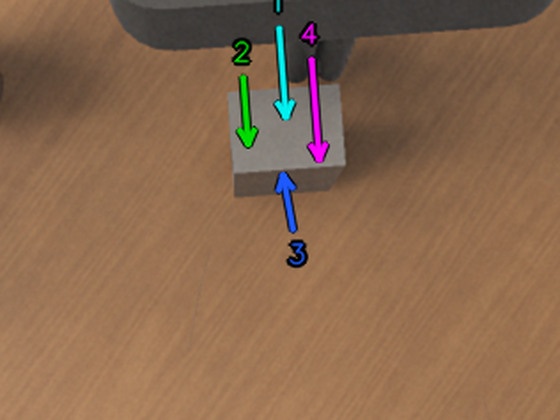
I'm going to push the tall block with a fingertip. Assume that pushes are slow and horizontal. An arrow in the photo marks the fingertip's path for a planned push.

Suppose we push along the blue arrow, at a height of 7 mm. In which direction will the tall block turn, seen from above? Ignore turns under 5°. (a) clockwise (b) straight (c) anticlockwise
b

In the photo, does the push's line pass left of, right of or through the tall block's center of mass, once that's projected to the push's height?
Through it

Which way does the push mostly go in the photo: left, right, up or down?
up

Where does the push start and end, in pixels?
From (293, 229) to (283, 175)
